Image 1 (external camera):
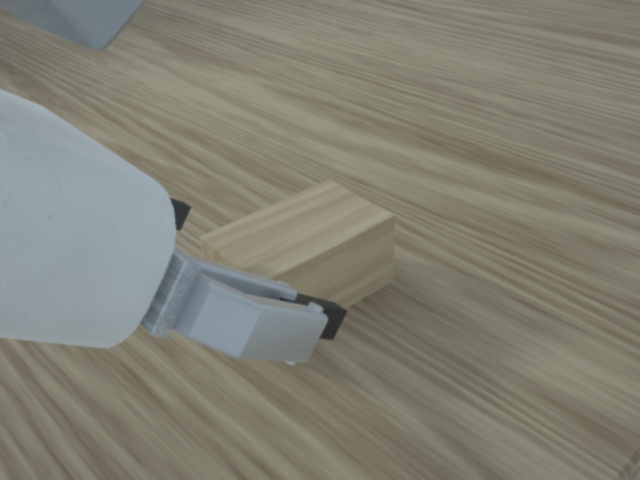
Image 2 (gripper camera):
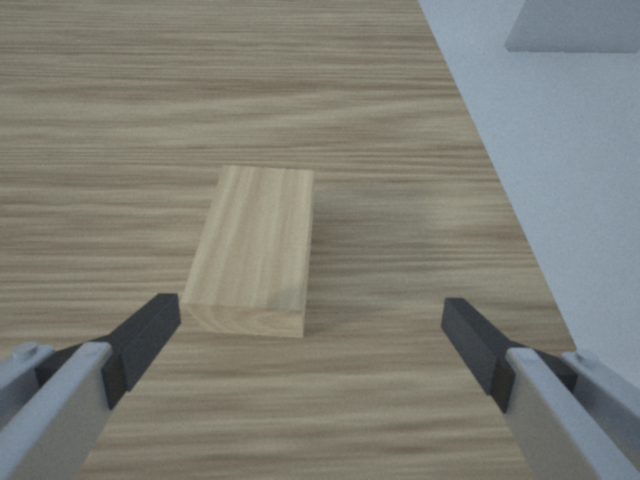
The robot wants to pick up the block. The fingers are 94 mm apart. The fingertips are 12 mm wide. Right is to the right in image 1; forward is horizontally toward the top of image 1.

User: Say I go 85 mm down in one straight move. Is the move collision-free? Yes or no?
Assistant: No
